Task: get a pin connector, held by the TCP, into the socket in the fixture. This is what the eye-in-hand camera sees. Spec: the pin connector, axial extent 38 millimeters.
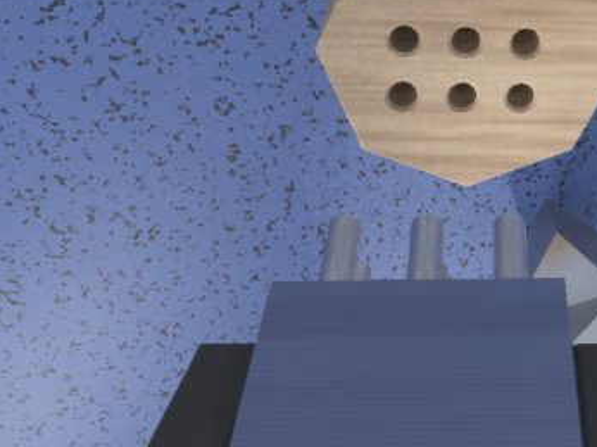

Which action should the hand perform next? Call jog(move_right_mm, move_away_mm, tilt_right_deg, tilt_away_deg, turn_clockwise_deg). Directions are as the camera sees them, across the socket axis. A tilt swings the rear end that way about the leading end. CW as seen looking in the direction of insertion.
jog(9.6, -11.0, 7, -18, 6)
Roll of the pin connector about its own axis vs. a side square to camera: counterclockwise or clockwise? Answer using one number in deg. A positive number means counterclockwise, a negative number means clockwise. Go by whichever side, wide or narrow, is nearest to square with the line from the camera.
5
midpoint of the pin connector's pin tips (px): [430, 247]
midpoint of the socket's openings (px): [464, 69]
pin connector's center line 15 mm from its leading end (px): [423, 345]
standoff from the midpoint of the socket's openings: 38.2 mm
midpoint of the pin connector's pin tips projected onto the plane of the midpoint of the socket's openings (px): [423, 124]
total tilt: 19°
